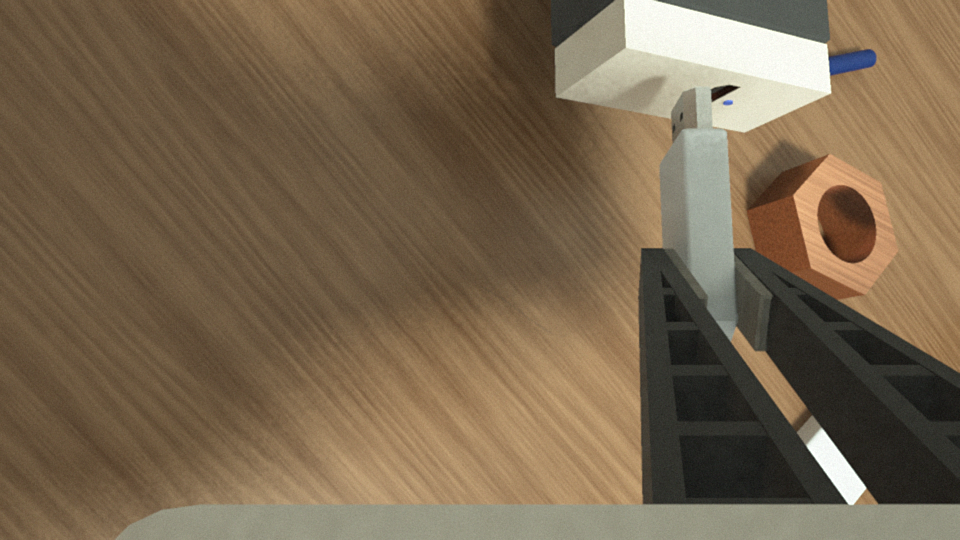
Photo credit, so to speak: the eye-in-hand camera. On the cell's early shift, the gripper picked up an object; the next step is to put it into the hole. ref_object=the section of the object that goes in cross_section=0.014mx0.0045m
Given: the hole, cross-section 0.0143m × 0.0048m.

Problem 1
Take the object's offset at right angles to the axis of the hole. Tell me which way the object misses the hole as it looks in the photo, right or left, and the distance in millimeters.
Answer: Left, 3.7 millimeters

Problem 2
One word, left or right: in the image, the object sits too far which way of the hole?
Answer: left

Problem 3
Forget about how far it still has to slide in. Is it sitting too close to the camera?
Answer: Yes

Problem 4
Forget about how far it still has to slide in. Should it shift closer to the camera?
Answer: No

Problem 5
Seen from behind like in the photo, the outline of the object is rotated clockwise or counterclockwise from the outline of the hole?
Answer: counterclockwise
